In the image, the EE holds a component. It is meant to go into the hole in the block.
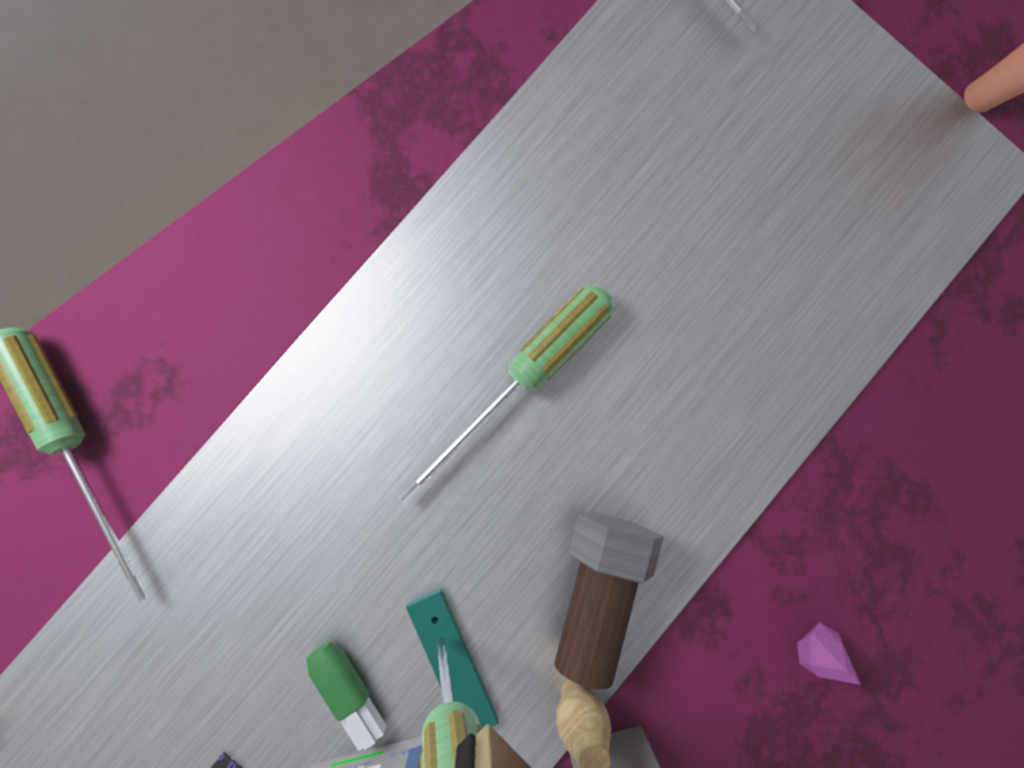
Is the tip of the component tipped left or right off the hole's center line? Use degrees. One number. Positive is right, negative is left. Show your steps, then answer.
Tip at (440, 639)
50 mm back along its center line: (447, 696)
If it were straight, that would be at (427, 709)
The difference has a component of 16.9 px right
At about 3.18 px/mm, that's 16.9 / 3.18 = 5.3 mm
Its rear end leans asin(5.3 / 50) = 6° that way, so its tip points left
So: -6

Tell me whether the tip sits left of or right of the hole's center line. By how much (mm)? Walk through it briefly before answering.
Tip at (440, 639), hole at (434, 620)
Gap along the axis ≈ 6.8 mm
Pushed straight in, it lands at (442, 632)
Its miss has a component of 10.0 px right
Scale that way ≈ 2.41 px/mm
Offset = 10.0 / 2.41 = 4.1 mm
So: right, 4.1 mm

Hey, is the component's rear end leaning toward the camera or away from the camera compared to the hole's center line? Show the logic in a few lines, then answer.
If it were straight, the component would be seen about 24° from end-on
It's seen about 19° from end-on
Its rear end leans 24 - 19 = 5° toward the camera, so its tip points away from the camera
So: toward

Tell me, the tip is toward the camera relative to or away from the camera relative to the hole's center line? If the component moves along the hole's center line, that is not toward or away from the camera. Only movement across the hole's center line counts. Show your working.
Tip at (440, 639), hole at (434, 620)
Gap along the axis ≈ 6.8 mm
Pushed straight in, it lands at (442, 632)
Its miss has a component of 10.8 px away from the camera
Scale that way ≈ 2.44 px/mm
Offset = 10.8 / 2.44 = 4.4 mm
So: away

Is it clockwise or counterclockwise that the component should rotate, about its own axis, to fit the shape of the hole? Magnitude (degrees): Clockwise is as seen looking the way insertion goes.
Unclear from this view: probably between 41° clockwise and 9° clockwise. I'd look again from closer, or from another side.

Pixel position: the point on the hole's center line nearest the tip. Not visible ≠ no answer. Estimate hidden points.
(433, 627)
